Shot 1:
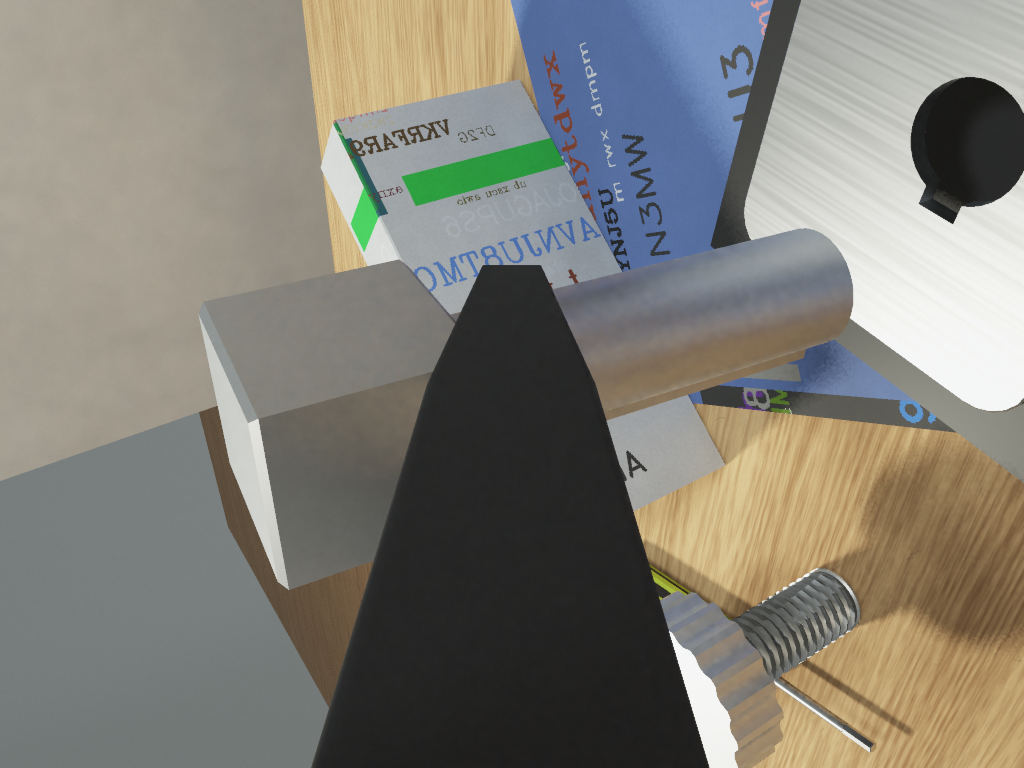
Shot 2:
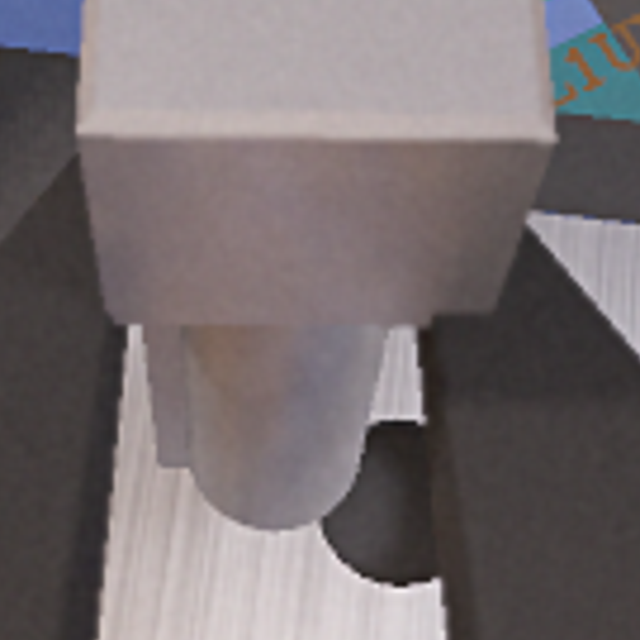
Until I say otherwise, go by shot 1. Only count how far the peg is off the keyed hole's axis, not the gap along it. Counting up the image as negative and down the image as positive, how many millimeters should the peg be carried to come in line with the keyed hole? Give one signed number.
-13.2 mm

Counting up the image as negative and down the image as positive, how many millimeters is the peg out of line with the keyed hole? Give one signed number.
+13.2 mm

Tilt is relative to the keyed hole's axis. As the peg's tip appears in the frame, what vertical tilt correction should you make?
Tip tilted up

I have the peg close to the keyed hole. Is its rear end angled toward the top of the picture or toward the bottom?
Top

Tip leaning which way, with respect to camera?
Toward the camera.

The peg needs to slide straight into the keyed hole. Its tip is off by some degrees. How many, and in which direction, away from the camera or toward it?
4 degrees, toward the camera.

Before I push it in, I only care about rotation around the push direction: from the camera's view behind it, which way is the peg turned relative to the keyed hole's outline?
Counterclockwise

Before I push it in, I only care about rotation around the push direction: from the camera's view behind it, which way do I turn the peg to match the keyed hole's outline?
Clockwise

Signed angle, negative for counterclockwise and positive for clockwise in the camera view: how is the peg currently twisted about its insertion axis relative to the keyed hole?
-7°

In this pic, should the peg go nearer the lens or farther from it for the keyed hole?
Nearer
